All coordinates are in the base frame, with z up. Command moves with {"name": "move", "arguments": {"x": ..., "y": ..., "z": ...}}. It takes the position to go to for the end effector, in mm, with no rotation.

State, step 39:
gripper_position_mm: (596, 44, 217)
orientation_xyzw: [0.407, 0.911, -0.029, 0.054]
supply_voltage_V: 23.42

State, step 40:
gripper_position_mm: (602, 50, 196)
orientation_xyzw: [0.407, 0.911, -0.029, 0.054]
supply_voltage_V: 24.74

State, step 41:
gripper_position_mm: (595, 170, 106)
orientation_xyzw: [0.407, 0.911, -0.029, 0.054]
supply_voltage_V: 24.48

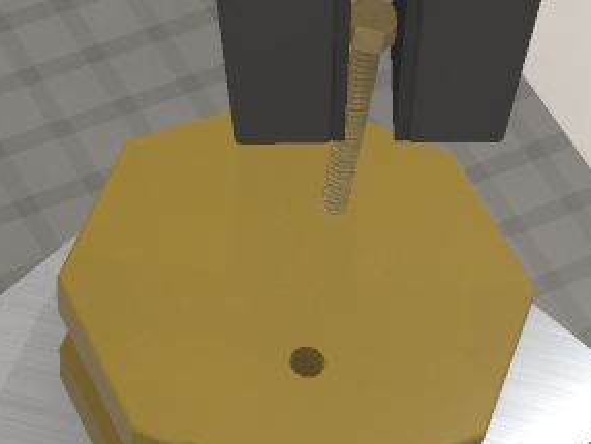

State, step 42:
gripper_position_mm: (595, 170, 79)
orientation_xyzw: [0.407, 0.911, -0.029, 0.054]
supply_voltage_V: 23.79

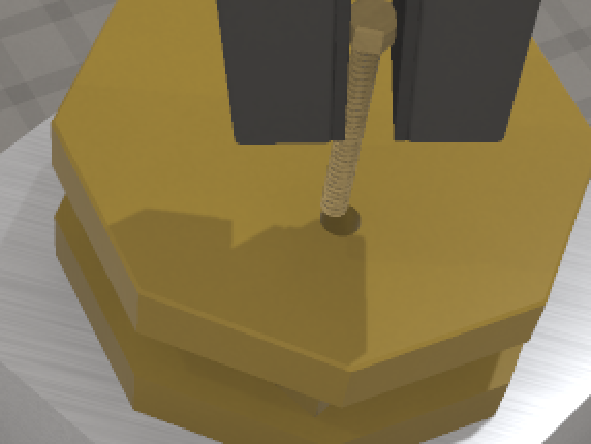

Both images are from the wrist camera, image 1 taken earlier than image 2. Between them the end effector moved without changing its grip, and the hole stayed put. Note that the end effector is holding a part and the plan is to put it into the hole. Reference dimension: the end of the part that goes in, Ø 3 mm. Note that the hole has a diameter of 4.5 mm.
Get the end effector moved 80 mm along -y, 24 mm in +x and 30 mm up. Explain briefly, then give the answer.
Now at (595, 170, 79)
Move by (24, -80, 30)
x: 595 + 24 = 619
y: 170 - 80 = 90
z: 79 + 30 = 109
Answer: {"name": "move", "arguments": {"x": 619, "y": 90, "z": 109}}

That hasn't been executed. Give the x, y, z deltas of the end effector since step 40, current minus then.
(-7, 120, -117)

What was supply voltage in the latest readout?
23.79 V
